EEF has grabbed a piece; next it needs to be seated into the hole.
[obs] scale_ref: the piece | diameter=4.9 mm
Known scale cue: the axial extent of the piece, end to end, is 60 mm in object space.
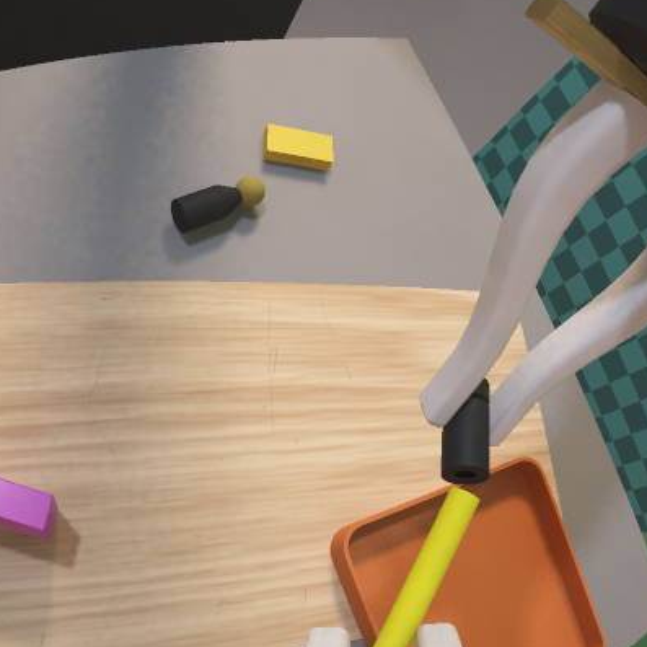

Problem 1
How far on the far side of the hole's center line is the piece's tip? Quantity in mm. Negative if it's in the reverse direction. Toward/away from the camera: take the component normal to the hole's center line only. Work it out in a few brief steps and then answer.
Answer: Tip at (465, 493), hole at (465, 475)
Gap along the axis ≈ 28.1 mm
Pushed straight in, it lands at (467, 343)
Its miss has a component of 128.8 px towards the camera
Scale that way ≈ 2.23 px/mm
Offset = 128.8 / 2.23 = 57.8 mm
Answer: -57.8
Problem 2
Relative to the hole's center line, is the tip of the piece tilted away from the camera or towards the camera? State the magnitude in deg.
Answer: 12° towards
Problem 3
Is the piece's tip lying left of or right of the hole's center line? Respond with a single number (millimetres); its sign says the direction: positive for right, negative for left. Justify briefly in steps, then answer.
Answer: Tip at (465, 493), hole at (465, 475)
Gap along the axis ≈ 28.1 mm
Pushed straight in, it lands at (467, 343)
Its miss has a component of 0.5 px right
Scale that way ≈ 4.72 px/mm
Offset = 0.5 / 4.72 = 0.1 mm
Answer: +0.1
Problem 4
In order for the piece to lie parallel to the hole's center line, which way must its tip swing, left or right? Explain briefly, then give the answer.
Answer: Tip at (465, 493)
20 mm back along its center line: (408, 611)
If it were straight, that would be at (462, 621)
The difference has a component of 55.1 px left
At about 6.8 px/mm, that's 55.1 / 6.8 = 8.1 mm
Its rear end leans asin(8.1 / 20) = 24° that way, so its tip points right
Answer: Left
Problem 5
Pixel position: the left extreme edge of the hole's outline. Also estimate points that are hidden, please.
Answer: (454, 475)
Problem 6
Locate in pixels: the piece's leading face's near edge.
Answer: (464, 490)
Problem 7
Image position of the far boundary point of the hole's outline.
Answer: (465, 480)
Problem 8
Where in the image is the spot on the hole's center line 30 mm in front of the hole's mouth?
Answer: (462, 592)
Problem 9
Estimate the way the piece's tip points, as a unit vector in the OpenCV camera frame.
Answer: [0.44, -0.87, 0.23]
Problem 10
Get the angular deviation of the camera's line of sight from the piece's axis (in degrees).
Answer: 81
